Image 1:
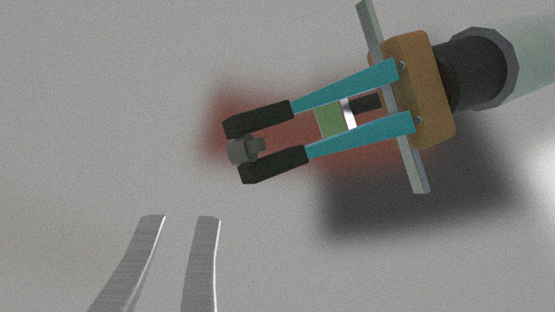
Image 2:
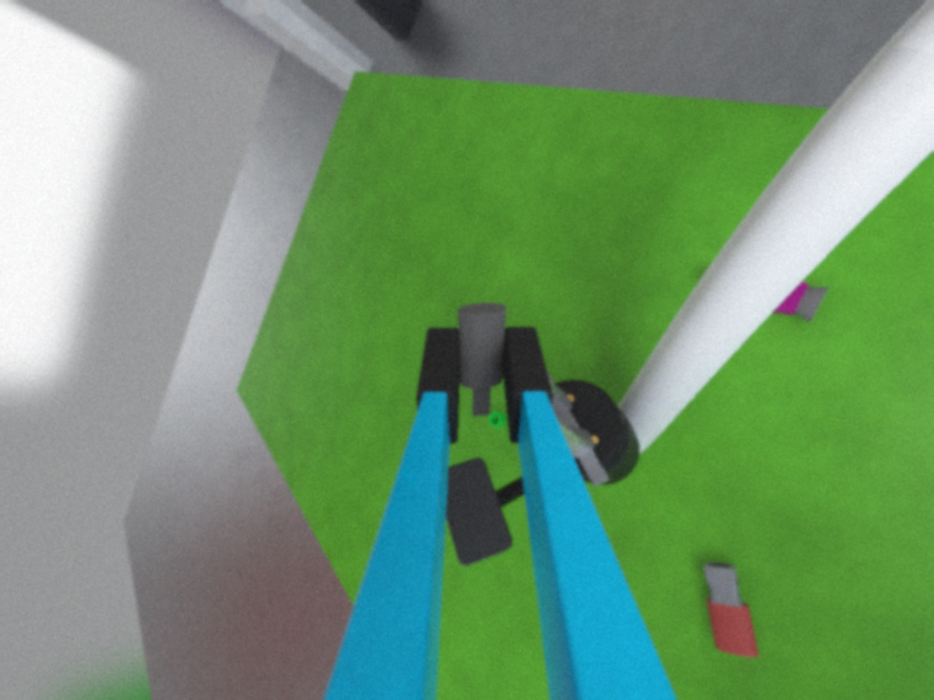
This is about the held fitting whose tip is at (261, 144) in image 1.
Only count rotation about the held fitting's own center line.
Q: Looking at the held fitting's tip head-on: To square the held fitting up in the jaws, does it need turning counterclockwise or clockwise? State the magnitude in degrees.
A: counterclockwise, 7°

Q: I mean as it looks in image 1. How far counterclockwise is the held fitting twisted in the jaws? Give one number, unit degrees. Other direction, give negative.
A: -7
